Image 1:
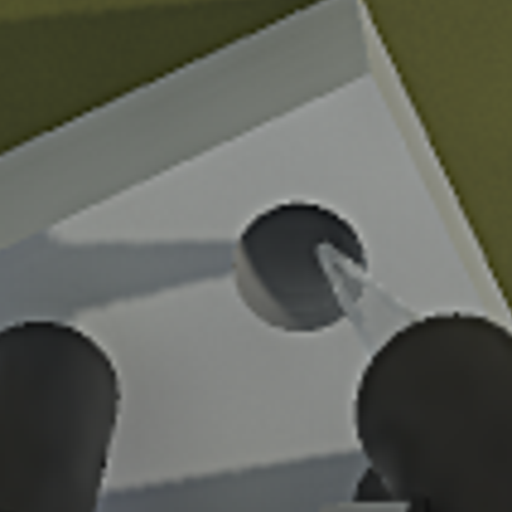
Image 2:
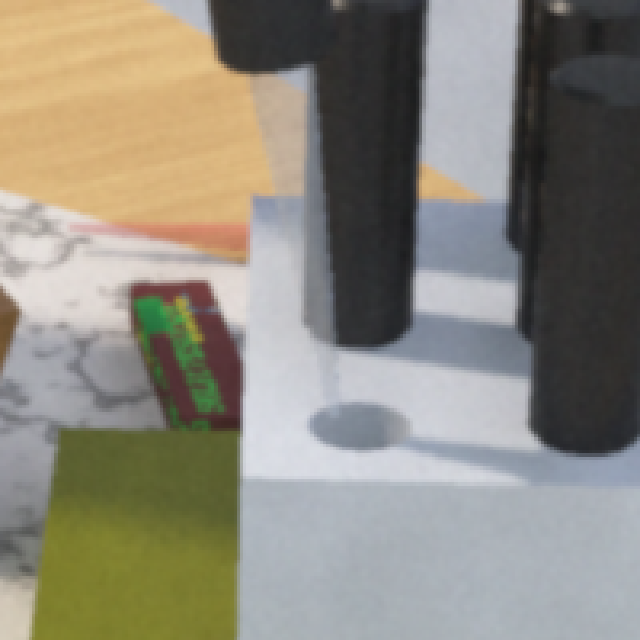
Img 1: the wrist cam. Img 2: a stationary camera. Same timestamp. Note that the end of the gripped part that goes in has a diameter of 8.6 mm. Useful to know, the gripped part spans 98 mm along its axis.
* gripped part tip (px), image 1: (324, 250)
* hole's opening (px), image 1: (300, 268)
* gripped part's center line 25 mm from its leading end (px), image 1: (379, 319)
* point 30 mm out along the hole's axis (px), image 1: (301, 365)
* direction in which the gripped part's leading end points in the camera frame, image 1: [-0.32, -0.37, 0.88]
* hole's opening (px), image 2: (360, 426)
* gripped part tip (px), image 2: (335, 414)
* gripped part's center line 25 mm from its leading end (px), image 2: (306, 234)
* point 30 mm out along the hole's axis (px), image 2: (368, 213)
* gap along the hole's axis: 2 mm
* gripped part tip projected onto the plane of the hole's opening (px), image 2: (334, 430)
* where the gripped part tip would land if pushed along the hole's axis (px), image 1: (324, 244)
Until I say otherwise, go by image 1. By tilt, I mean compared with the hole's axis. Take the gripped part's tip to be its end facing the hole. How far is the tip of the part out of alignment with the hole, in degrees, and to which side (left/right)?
11 degrees, left
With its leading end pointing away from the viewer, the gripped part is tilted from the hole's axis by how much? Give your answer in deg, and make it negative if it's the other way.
1
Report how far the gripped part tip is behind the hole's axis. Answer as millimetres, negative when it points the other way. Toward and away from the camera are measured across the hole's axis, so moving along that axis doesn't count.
-2
